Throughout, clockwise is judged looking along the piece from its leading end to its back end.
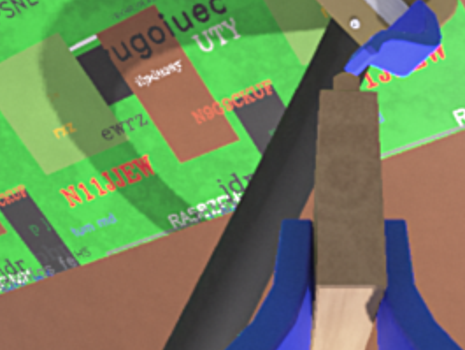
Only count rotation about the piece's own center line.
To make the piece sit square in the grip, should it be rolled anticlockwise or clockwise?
Clockwise
